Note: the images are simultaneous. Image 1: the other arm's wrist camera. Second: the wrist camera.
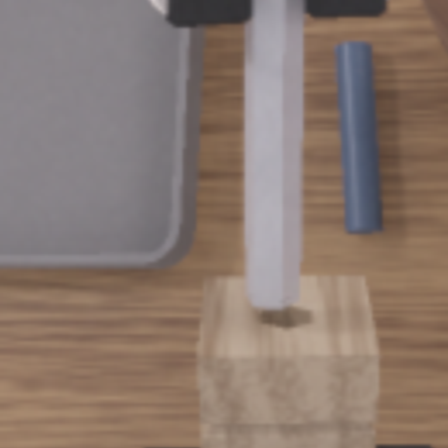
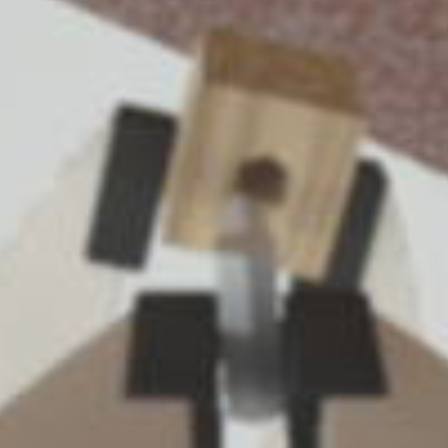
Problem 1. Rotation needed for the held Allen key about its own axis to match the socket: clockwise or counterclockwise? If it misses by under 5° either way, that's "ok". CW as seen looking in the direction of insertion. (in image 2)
Clockwise
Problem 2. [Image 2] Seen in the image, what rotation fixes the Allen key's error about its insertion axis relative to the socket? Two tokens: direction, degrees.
clockwise 17
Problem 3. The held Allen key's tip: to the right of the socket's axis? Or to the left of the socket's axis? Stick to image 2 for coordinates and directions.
Left
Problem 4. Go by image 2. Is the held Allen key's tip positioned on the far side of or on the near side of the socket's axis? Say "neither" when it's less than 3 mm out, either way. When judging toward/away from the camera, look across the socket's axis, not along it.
neither
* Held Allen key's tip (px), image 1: [272, 300]
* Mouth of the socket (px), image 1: [286, 313]
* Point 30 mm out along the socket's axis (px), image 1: [286, 27]
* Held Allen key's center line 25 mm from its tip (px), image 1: [273, 55]
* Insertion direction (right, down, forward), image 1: [-0.01, 0.82, 0.57]
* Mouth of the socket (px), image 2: [262, 183]
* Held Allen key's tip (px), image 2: [242, 216]
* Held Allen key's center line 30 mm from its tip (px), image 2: [251, 351]
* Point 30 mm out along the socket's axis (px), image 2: [273, 310]
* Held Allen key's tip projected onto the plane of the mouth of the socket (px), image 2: [242, 205]
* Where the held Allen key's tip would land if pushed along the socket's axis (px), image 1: [273, 326]
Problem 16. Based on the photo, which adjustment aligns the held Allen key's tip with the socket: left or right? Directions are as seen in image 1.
Right
